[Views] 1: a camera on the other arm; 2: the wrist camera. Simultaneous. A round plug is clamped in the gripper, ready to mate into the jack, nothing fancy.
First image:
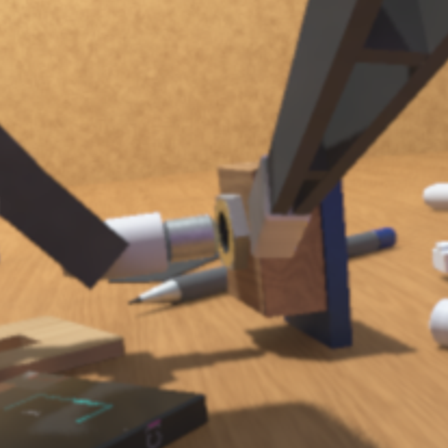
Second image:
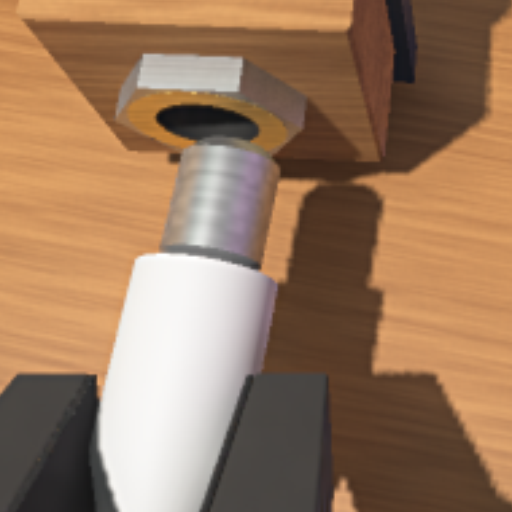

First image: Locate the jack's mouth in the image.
(223, 232)
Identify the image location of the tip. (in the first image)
(216, 234)
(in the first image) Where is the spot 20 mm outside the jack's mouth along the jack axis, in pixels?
(147, 242)
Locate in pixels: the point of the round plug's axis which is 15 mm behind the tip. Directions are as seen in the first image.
(157, 242)
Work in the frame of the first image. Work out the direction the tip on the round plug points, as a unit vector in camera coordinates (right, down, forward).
[0.99, -0.15, 0.05]
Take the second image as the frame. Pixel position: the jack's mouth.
(208, 124)
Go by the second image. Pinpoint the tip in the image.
(234, 149)
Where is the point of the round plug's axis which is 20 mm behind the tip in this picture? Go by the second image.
(194, 331)
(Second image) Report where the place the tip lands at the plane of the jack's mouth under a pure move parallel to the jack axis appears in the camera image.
(238, 125)
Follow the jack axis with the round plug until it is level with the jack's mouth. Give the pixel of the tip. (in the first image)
(227, 233)
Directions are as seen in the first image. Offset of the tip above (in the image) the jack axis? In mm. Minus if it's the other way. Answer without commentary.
0
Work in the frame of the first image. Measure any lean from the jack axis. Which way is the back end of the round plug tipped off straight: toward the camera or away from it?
The back end is tipped away from the camera.
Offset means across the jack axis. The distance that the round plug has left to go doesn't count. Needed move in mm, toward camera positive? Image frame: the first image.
-3 mm
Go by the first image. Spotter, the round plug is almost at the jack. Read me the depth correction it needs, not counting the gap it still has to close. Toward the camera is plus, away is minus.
-3 mm
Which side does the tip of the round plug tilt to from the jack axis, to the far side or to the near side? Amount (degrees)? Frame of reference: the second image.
2.3° to the near side
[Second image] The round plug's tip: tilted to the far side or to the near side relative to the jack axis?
Near side
